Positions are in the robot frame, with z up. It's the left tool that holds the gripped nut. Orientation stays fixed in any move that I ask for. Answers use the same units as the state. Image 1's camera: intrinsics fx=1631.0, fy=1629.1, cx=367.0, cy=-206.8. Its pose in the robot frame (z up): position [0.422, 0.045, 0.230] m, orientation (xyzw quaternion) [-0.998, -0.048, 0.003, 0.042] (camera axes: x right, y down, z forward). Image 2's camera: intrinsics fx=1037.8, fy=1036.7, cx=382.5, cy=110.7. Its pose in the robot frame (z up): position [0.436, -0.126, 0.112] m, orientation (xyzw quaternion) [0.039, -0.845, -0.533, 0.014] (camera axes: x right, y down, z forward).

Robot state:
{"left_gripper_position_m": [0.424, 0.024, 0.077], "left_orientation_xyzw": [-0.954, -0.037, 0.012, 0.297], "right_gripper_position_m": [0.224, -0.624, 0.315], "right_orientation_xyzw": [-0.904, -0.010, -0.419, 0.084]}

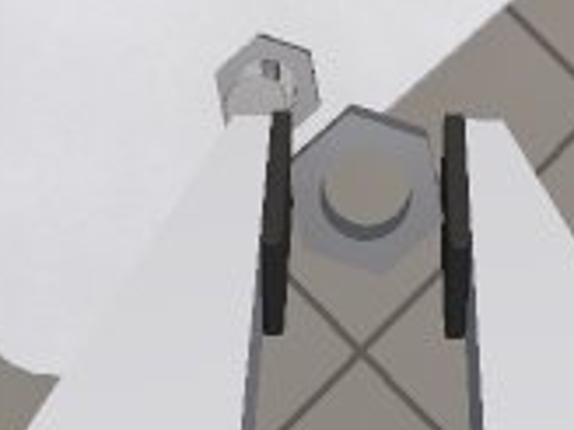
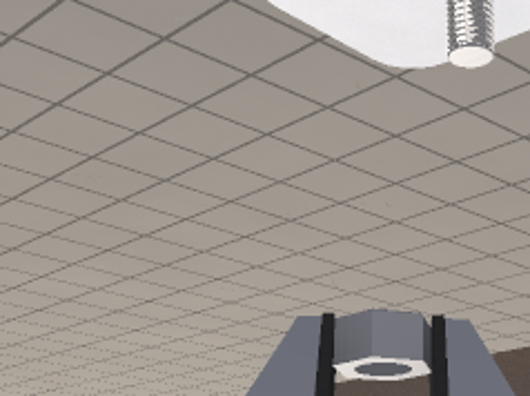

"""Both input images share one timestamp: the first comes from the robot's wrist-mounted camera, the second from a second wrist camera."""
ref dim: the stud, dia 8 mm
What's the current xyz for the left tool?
[0.424, 0.024, 0.077]

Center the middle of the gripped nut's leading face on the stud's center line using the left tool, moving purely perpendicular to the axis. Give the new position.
[0.410, 0.025, 0.077]
